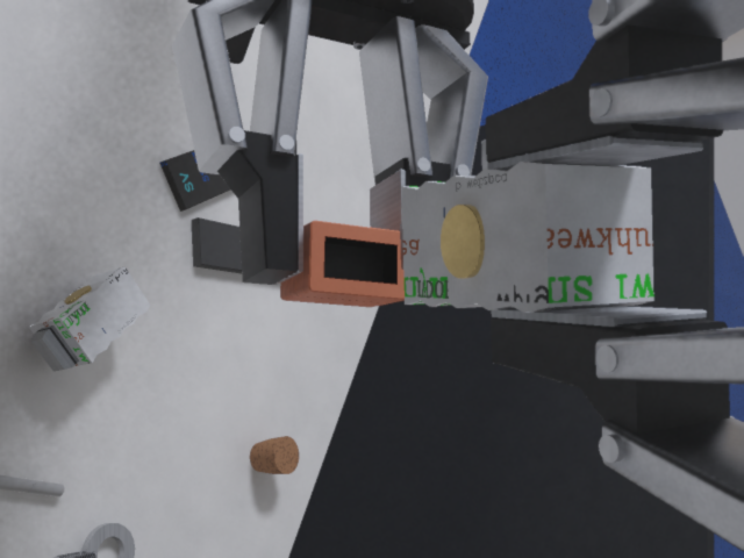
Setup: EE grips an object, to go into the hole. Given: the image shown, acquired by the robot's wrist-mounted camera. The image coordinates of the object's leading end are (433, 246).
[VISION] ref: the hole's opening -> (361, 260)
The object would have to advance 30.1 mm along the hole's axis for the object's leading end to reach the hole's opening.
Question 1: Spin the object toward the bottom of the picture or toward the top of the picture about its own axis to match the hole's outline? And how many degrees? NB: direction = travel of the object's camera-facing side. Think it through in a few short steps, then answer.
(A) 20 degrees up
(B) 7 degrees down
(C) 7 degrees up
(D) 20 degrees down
Across its tip, its midline runs from (433, 227) to (434, 265)
Matched to the hole, that would run from (435, 227) to (432, 265)
So it's rolled about 7° toward the bottom of the picture
=> C

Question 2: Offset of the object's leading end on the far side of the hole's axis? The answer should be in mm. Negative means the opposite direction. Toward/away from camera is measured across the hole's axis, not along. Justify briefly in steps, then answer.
Tip at (433, 246), hole at (361, 260)
Gap along the axis ≈ 30.1 mm
Pushed straight in, it lands at (381, 262)
Its miss has a component of 18.1 px to the far side
Scale that way ≈ 2.96 px/mm
Offset = 18.1 / 2.96 = 6.1 mm
=> 6.1

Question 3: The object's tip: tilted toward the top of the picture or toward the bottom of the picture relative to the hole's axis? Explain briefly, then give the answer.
Tip at (433, 246)
50 mm back along its center line: (558, 238)
If it were straight, that would be at (558, 206)
The difference has a component of 30.1 px toward the bottom of the picture
At about 4.77 px/mm, that's 30.1 / 4.77 = 6.3 mm
Its rear end leans asin(6.3 / 50) = 7° that way, so its tip points toward the top of the picture
=> up

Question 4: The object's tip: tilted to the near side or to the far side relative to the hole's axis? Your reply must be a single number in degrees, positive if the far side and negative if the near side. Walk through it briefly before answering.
Tip at (433, 246)
50 mm back along its center line: (558, 238)
If it were straight, that would be at (558, 206)
The difference has a component of 7.9 px to the near side
At about 3.66 px/mm, that's 7.9 / 3.66 = 2.2 mm
Its rear end leans asin(2.2 / 50) = 3° that way, so its tip points to the far side
=> 3

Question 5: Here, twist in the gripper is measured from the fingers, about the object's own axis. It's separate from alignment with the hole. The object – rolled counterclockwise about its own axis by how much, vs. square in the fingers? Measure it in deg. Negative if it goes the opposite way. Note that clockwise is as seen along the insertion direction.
0

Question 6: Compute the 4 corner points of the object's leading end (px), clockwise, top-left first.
(399, 227), (465, 227), (466, 264), (400, 266)

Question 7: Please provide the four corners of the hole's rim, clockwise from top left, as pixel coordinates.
(324, 235), (397, 244), (397, 284), (323, 277)

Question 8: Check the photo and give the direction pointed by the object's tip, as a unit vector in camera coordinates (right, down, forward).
[-0.45, 0.00, 0.89]

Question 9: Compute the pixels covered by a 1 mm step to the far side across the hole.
3.0

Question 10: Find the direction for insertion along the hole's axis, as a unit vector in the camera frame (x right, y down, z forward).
[-0.45, 0.13, 0.88]
